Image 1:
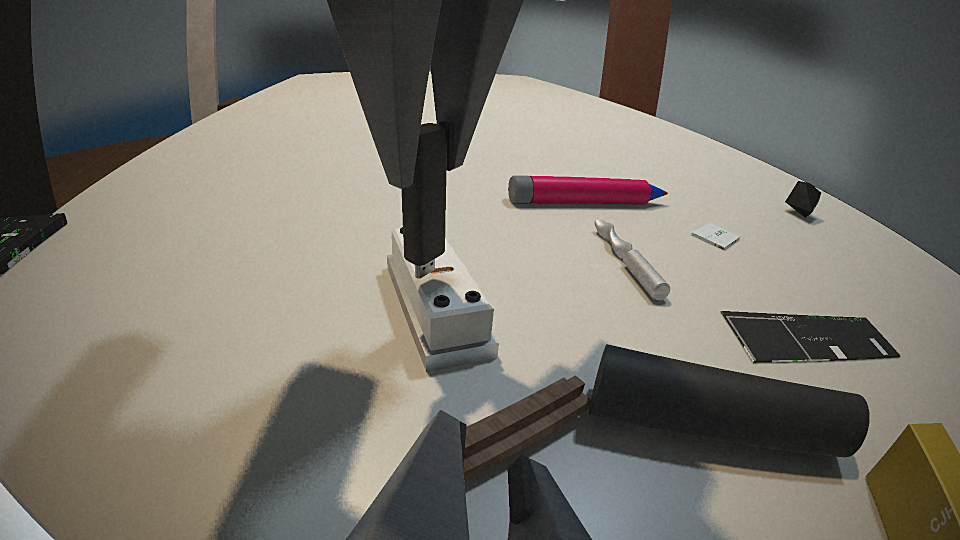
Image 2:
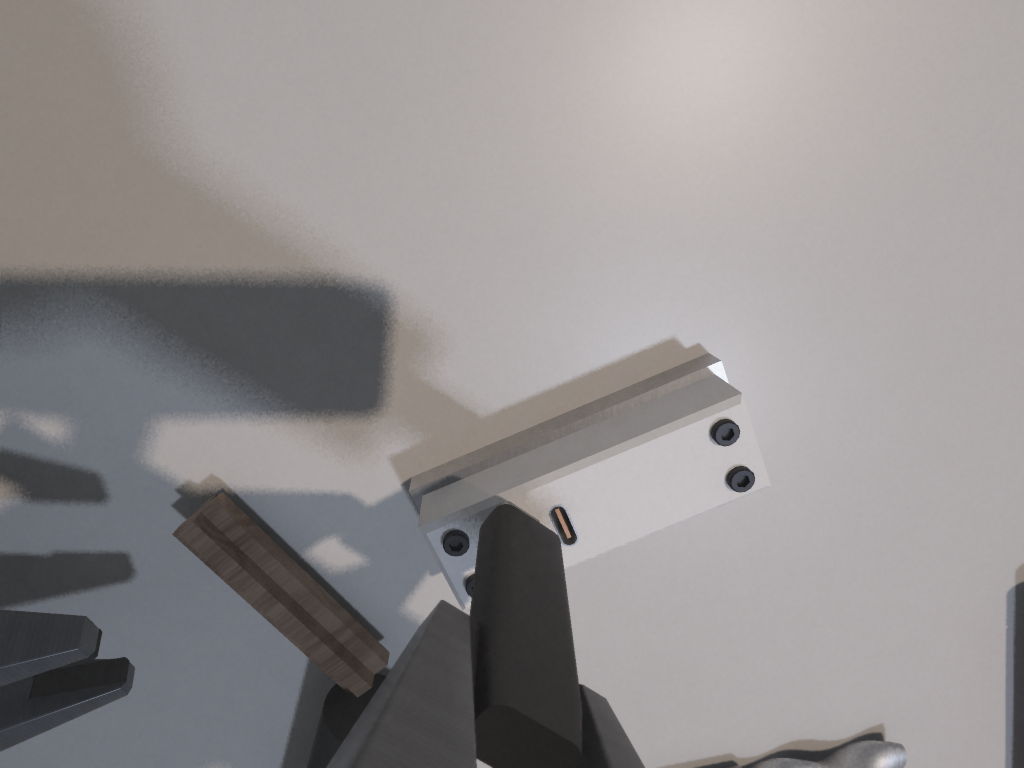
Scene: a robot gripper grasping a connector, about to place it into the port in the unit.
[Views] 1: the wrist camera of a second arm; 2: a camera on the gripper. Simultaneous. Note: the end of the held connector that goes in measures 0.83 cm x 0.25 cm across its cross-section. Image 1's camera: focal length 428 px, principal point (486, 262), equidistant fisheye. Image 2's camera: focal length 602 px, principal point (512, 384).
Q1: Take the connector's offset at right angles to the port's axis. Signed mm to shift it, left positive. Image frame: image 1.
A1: -5.4 mm
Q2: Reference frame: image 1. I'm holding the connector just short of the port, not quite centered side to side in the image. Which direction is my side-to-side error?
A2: Leftward.
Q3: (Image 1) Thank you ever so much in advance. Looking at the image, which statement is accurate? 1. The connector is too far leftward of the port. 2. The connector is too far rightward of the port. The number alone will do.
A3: 1
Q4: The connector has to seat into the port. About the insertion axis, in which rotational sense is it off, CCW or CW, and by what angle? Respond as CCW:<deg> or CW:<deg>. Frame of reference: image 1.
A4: CCW:32
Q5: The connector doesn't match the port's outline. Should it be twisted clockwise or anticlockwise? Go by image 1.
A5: clockwise
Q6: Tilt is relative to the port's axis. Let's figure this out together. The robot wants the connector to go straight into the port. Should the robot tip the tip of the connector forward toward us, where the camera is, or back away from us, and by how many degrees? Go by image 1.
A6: Forward toward us, 5 degrees.
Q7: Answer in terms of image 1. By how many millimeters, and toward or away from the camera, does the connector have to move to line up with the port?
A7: 7.9 mm away from the camera.
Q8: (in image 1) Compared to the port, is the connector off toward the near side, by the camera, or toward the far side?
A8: Toward the near side, 7.9 mm.
